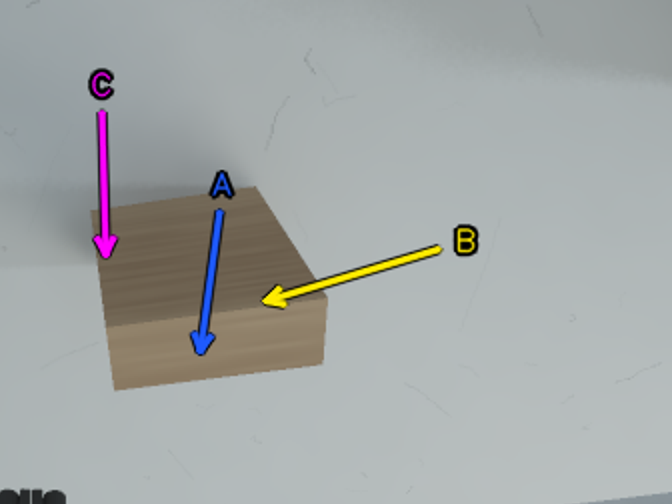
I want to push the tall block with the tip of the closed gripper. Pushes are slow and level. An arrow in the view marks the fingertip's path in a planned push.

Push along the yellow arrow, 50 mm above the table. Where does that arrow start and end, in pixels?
From [438, 249] to [266, 300]

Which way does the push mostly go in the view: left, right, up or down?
left

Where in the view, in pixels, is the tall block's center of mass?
[192, 278]

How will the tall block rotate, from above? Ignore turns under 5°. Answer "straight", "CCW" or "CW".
CW
